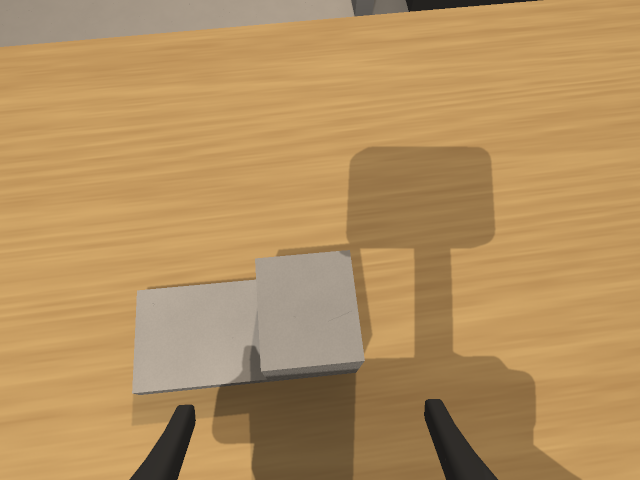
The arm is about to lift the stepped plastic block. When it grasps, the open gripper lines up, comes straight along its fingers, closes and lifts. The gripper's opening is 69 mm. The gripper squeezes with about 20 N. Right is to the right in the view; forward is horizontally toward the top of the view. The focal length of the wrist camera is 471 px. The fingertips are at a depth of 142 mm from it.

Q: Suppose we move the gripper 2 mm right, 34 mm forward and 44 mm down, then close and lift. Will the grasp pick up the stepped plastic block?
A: Yes

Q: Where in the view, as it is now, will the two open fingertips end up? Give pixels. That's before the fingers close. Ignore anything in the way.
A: [232, 330] and [398, 327]
